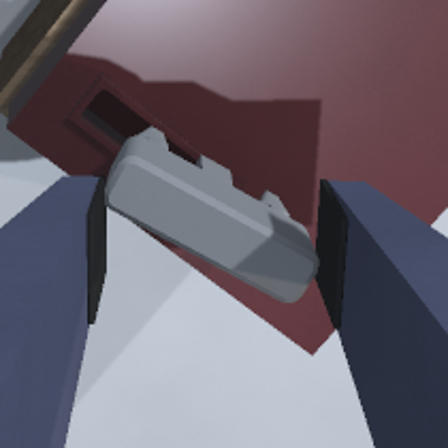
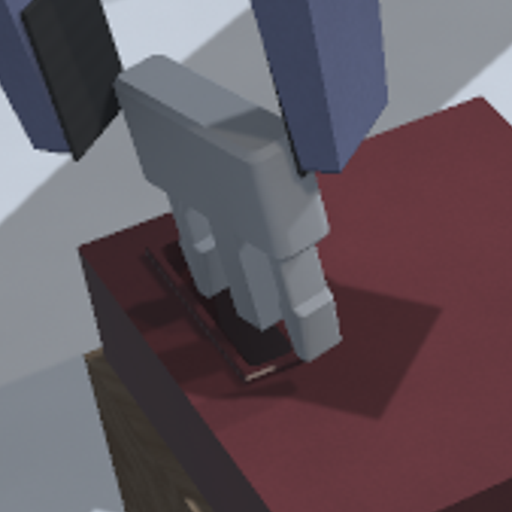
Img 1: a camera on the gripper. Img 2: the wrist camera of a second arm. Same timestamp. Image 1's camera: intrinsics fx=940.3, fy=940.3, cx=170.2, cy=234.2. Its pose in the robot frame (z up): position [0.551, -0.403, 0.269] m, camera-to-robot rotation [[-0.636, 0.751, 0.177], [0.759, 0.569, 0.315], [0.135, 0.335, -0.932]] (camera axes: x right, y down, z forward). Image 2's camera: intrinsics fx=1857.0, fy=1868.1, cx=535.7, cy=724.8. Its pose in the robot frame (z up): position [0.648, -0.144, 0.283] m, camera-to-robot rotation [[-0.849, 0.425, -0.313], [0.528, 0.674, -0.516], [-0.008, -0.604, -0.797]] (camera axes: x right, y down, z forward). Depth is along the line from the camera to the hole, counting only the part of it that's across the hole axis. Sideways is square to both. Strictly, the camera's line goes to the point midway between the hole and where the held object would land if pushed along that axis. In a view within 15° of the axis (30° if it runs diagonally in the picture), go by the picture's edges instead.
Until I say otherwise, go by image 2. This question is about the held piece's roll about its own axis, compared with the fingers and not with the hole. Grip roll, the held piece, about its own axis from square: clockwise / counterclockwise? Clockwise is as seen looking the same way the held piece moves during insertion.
clockwise
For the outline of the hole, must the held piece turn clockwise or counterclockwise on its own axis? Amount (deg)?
clockwise, 10 degrees
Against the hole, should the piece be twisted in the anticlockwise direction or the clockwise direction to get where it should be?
clockwise
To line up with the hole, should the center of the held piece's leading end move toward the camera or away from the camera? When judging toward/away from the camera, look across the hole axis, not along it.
away
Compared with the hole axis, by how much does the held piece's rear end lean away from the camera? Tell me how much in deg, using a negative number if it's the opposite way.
6
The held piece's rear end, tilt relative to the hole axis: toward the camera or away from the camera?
away
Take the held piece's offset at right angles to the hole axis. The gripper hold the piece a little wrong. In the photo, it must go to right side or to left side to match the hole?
Left side
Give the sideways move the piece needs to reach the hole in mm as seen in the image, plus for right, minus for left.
-5.9 mm
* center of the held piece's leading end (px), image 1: (207, 176)
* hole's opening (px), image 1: (157, 155)
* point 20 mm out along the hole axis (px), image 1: (172, 185)
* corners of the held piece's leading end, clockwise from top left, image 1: (150, 125), (279, 197), (262, 225), (133, 154)
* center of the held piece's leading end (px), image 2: (268, 314)
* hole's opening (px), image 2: (224, 297)
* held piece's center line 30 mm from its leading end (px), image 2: (213, 133)
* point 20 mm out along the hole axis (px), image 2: (204, 187)
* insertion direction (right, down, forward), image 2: [0.01, 0.60, 0.80]
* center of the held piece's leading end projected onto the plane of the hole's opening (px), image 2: (269, 326)
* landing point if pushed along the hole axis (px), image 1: (205, 173)
